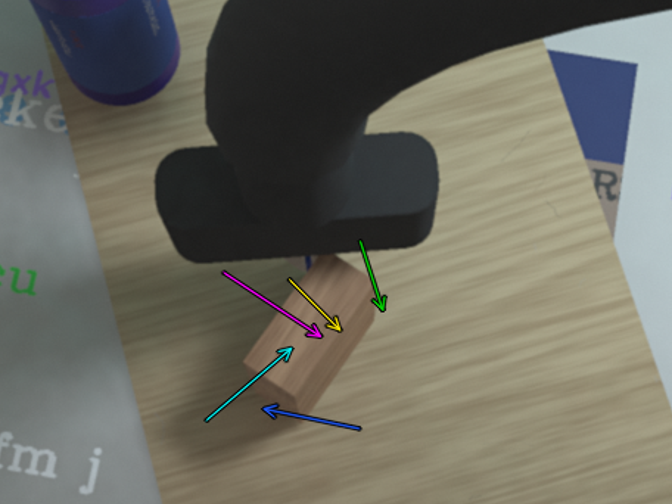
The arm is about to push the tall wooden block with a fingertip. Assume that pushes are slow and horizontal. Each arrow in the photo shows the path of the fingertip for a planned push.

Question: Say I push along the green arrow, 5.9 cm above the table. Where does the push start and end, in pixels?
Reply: From [360, 241] to [382, 309]

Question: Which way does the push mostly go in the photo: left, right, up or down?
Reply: down

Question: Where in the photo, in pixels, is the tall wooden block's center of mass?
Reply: [312, 339]

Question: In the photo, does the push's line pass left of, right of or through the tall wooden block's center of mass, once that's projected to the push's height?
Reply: Right of it

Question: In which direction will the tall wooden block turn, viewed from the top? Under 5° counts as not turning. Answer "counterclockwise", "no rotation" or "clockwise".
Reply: clockwise
